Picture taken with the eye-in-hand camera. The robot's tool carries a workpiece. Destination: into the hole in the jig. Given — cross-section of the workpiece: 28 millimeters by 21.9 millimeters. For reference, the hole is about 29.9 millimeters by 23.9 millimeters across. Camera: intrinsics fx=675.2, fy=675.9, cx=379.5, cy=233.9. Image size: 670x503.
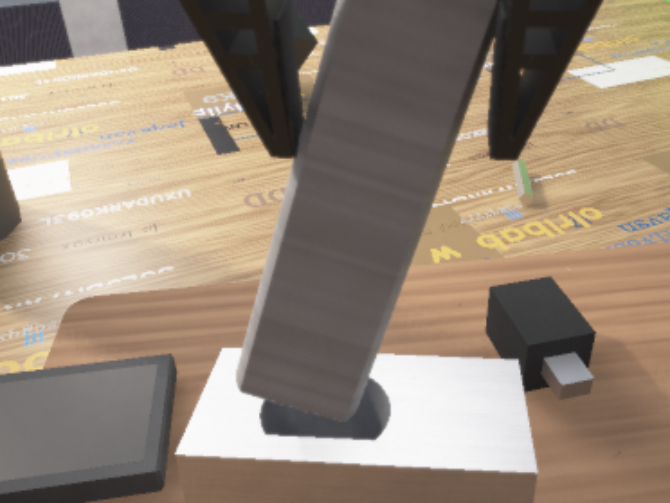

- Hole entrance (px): (325, 409)
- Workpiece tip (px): (297, 388)
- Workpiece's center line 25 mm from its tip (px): (327, 293)
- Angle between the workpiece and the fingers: 26°
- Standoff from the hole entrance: 7 mm
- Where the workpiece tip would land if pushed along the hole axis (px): (299, 414)
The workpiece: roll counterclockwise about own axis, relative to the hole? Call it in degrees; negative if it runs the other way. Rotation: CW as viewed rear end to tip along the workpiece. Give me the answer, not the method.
0
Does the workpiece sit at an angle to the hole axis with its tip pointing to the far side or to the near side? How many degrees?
2° to the near side
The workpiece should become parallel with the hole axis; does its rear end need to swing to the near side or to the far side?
Near side
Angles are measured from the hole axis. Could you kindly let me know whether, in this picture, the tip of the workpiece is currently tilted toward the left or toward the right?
The tip is tilted toward the left.
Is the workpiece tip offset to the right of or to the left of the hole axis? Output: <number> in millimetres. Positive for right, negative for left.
-6
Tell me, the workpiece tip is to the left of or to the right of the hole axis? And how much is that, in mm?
6 mm left
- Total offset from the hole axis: 6 mm
